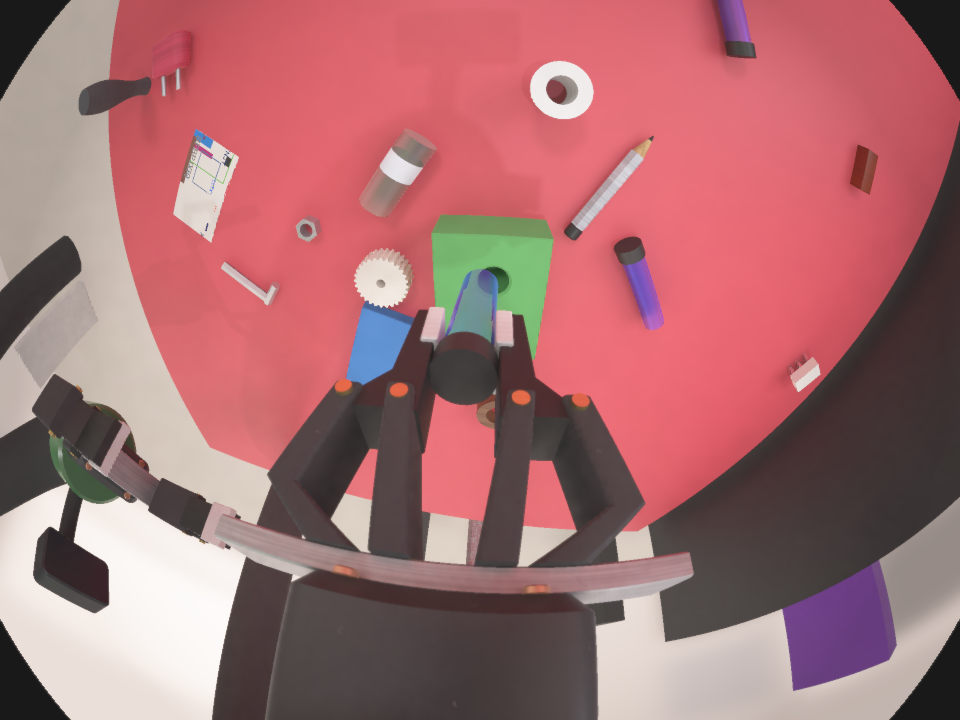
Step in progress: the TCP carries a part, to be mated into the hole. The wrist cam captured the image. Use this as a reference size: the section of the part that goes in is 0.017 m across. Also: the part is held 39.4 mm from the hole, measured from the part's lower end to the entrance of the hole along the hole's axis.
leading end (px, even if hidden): (480, 284)
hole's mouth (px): (493, 282)
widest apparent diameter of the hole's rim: 32 px
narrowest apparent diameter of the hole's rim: 28 px
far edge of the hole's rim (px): (492, 295)
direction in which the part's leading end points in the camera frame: [0.07, -0.55, 0.83]
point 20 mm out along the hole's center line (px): (492, 299)
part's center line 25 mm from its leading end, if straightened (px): (477, 314)
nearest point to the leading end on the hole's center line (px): (492, 319)
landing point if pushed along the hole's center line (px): (483, 251)

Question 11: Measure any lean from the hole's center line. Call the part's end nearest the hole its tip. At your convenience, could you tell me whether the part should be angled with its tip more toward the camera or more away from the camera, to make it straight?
Toward

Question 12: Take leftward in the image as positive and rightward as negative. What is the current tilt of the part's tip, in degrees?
-2°

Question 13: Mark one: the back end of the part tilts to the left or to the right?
left

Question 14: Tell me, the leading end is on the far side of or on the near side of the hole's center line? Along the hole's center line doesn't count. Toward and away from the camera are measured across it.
near side

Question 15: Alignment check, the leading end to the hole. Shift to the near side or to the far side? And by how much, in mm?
19.7 mm to the far side
